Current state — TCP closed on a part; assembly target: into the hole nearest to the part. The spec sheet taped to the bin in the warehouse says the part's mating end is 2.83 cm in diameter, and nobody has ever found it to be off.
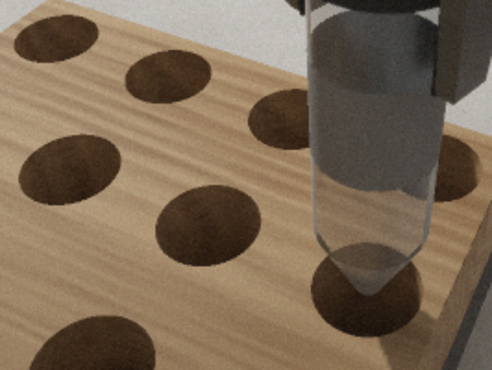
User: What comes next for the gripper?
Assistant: It's lined up and straight, so slide it straight in.
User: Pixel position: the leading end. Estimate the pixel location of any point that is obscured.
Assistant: (368, 284)
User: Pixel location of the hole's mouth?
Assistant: (367, 287)
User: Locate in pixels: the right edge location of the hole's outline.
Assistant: (423, 289)
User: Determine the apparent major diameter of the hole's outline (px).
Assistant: 112
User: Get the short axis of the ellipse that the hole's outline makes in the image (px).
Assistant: 94
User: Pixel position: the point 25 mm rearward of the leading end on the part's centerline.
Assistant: (371, 223)
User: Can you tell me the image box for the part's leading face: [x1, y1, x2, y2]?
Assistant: [355, 273, 381, 295]
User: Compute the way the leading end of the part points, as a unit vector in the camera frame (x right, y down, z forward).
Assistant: [-0.03, 0.74, 0.68]
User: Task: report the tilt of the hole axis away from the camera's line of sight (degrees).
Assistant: 35
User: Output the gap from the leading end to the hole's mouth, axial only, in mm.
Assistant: 1.4
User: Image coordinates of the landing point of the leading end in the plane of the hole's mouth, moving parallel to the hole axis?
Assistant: (368, 287)
